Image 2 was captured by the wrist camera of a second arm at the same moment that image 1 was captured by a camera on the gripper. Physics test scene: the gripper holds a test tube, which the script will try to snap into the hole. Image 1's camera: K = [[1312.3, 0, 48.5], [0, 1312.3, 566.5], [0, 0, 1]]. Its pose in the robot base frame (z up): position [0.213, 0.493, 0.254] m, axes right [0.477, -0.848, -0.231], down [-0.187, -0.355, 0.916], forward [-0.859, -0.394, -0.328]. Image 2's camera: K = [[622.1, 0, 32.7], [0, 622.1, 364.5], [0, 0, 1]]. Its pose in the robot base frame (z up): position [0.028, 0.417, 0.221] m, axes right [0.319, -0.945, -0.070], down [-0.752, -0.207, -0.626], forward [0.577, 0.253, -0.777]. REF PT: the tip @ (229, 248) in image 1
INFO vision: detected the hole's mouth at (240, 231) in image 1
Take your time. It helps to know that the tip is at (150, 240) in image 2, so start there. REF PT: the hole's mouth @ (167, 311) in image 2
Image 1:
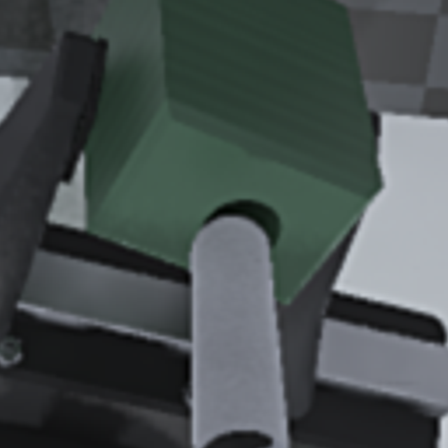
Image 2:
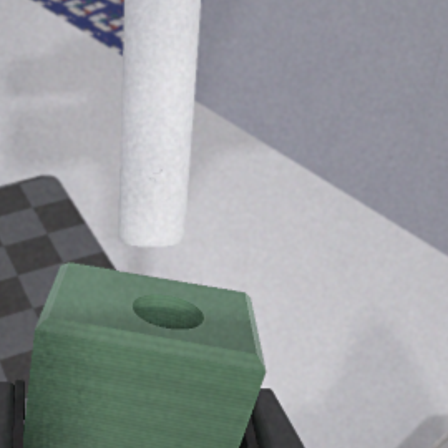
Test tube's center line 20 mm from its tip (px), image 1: (234, 338)
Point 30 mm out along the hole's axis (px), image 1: (260, 411)
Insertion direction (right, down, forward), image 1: [0.01, -0.82, 0.58]
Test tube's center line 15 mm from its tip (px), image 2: (156, 125)
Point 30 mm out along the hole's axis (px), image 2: (223, 81)
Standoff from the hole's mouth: 0.0086 m
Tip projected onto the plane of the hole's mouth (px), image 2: (139, 295)
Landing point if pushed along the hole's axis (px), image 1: (225, 201)

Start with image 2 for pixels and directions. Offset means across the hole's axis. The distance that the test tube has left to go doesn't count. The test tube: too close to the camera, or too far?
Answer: Too far

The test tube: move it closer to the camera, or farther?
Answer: Closer

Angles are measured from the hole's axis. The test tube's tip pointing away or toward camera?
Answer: toward

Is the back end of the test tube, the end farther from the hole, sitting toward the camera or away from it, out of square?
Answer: Away from it

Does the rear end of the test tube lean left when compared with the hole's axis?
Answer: Yes

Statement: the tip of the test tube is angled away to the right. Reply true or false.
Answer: true

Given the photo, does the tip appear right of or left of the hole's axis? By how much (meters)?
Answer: 0.0044 m left
